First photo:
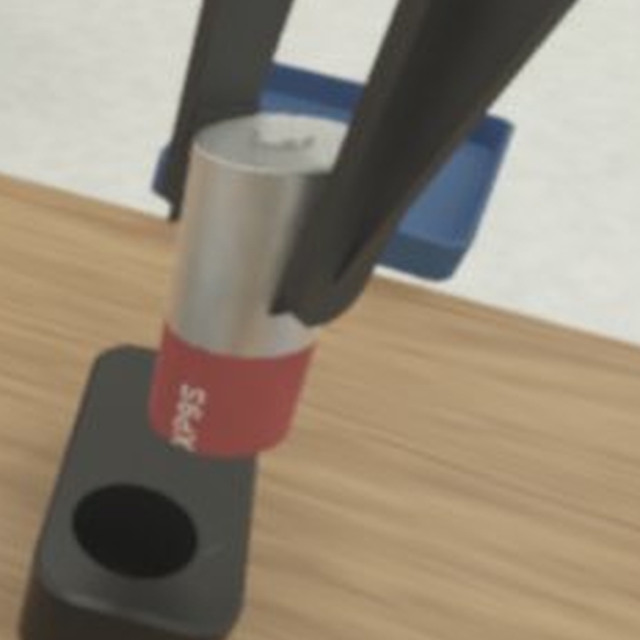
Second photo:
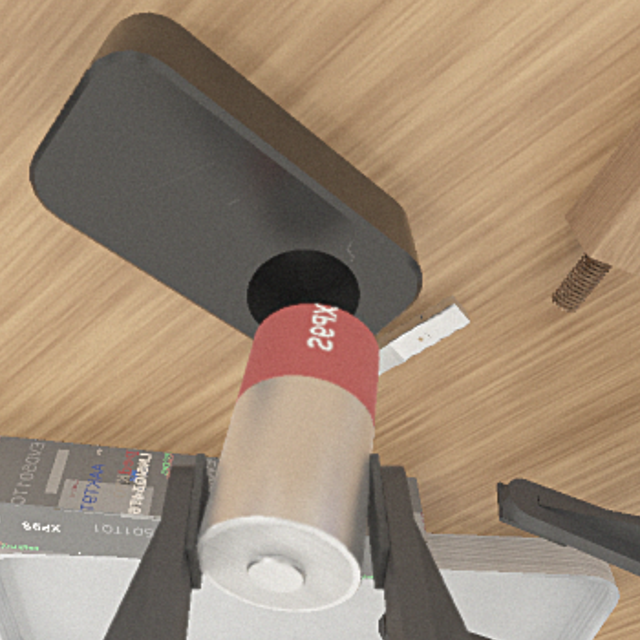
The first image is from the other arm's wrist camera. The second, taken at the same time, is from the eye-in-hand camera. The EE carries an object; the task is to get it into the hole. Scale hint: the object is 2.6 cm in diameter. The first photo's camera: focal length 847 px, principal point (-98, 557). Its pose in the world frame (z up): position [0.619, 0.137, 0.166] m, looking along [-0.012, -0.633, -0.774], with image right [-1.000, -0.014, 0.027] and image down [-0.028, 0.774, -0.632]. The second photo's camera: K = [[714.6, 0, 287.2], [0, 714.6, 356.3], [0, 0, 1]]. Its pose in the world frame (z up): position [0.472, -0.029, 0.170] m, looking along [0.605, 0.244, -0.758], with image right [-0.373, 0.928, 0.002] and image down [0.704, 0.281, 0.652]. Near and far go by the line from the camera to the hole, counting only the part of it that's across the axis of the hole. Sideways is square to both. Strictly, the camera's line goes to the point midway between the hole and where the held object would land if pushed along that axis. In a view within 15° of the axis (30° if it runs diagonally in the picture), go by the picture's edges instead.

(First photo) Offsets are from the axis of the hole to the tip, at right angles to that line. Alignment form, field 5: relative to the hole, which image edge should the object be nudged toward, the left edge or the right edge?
Left edge

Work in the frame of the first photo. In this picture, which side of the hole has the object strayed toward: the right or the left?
It has strayed toward the right.

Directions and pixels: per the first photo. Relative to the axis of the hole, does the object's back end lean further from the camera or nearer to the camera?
further

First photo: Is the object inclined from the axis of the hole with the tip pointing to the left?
no

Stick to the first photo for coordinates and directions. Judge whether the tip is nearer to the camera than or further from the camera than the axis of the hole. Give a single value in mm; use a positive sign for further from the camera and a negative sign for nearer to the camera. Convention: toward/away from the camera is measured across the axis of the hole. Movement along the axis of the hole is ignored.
+5.1

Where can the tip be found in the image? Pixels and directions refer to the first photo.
(217, 417)

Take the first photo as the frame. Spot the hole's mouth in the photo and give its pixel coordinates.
(134, 529)

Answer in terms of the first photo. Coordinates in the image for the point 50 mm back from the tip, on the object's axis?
(283, 140)

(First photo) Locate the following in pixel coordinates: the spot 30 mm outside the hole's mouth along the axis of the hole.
(171, 426)

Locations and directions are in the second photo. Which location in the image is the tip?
(316, 353)

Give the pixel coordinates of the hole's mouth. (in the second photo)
(303, 297)

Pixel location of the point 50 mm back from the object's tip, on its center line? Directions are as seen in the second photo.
(276, 569)

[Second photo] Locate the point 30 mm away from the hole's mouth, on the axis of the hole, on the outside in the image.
(305, 380)

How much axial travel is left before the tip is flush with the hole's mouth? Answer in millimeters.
31.3 mm

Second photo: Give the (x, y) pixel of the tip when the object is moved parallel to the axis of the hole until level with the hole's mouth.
(311, 267)

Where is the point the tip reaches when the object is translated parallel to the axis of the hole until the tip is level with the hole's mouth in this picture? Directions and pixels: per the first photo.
(173, 525)

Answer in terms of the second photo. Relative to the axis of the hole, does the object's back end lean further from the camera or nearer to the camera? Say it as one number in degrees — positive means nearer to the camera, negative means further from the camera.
-1

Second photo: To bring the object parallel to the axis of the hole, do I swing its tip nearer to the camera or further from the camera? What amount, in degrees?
further, 1°

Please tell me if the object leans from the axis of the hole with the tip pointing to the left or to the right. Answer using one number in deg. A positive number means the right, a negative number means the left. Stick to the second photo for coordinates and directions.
+9

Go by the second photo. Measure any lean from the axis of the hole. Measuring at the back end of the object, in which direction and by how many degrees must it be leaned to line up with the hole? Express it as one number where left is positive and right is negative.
-9°
